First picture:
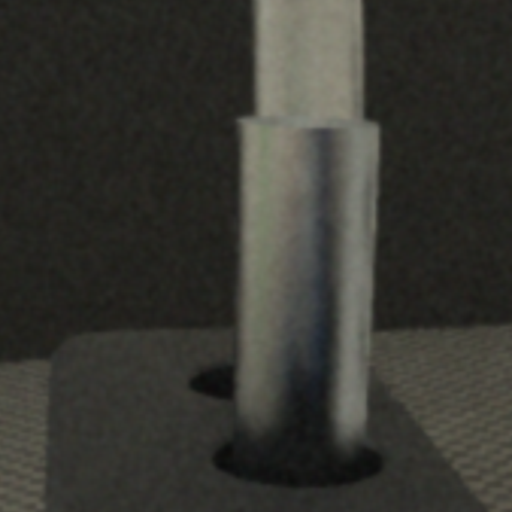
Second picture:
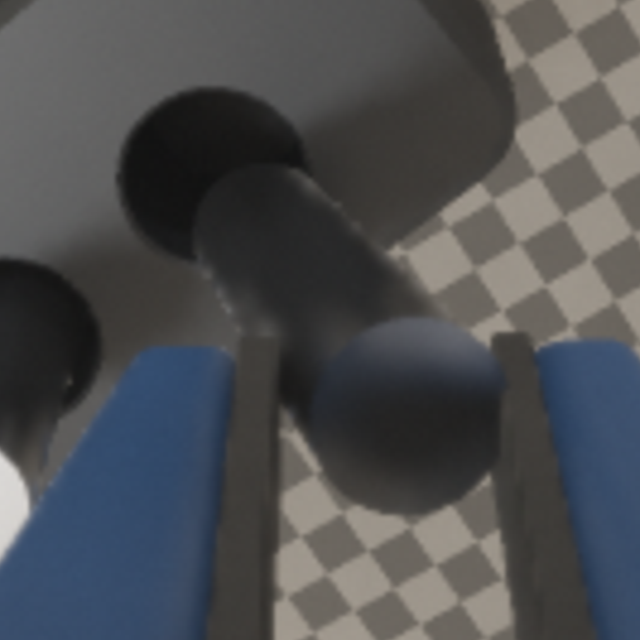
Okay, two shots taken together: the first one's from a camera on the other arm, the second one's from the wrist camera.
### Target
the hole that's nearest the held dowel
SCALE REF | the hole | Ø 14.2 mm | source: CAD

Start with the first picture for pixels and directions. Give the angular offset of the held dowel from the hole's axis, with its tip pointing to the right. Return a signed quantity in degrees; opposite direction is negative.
2

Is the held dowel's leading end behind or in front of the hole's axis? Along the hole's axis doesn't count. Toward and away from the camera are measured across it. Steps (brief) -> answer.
The first picture: tip at (309, 350), hole at (260, 379)
The second picture: tip at (263, 233), hole at (213, 181)
Let g be the gap along the axis, d the offset away from the first picture's camera, and s the offset to the right in the first picture
s ≈ 4.8 mm
In the first picture it looks 3.0 mm out along the axis: 0.96 g + 0.28 d - 0.01 s = 3.0
In the second picture it looks 4.5 mm across the axis (right is positive): 0.76 d + 0.65 s = 4.5
Solving: g = 2.6 mm, d = 1.8 mm
Answer: behind

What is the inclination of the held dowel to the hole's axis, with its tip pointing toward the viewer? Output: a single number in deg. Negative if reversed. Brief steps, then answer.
If it were straight, the held dowel would be seen about 75° from end-on
It's seen about 89° from end-on
Its back end leans 89 - 75 = 14° away from the viewer, so its tip points toward the viewer
Answer: 14
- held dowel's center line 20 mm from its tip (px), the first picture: (308, 150)
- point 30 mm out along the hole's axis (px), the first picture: (266, 72)
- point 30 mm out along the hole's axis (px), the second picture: (185, 334)
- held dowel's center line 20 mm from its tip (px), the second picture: (310, 292)
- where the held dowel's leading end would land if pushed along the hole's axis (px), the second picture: (265, 221)
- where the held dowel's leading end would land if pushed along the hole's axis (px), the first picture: (308, 376)

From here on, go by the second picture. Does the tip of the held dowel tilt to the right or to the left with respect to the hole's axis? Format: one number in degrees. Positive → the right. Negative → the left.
-10

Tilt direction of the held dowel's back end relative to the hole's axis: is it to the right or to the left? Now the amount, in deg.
10° right
